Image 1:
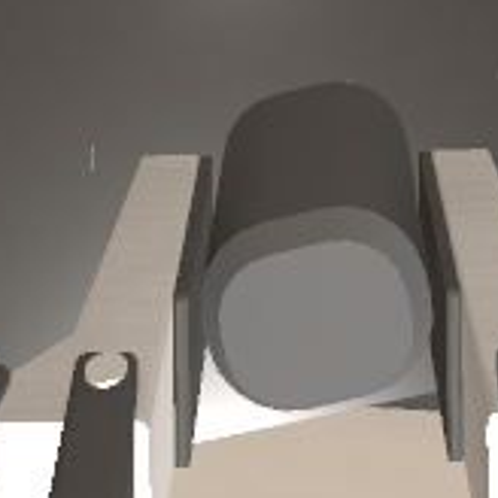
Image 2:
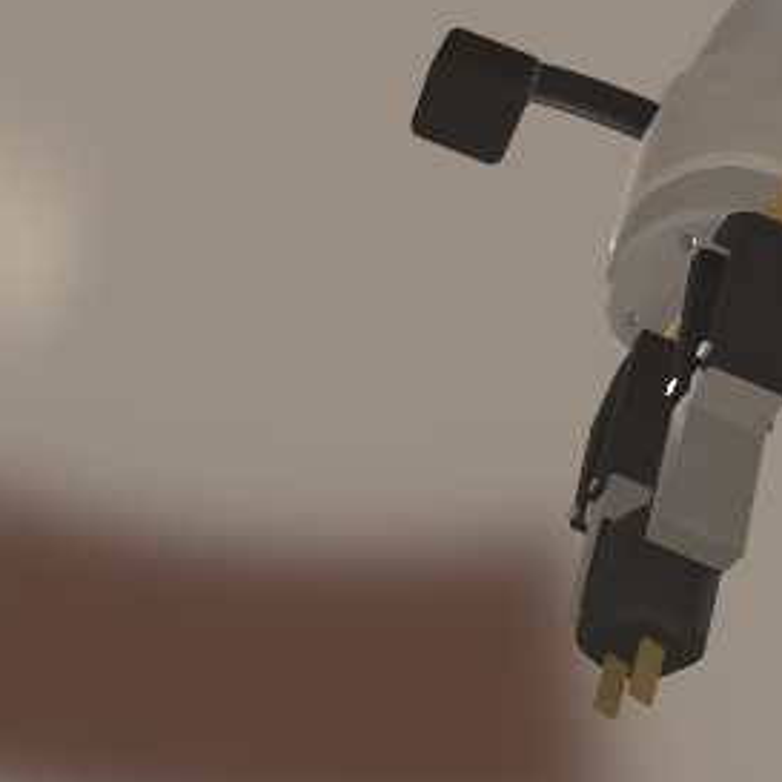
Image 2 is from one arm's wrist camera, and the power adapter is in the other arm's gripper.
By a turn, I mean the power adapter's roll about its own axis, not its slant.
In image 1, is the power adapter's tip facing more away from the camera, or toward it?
Away

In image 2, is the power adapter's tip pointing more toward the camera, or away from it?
Toward

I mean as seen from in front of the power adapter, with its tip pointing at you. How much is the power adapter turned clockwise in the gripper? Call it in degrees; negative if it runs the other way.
+12.9

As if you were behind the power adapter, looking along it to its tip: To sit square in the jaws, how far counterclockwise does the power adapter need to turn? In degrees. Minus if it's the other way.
-12.9
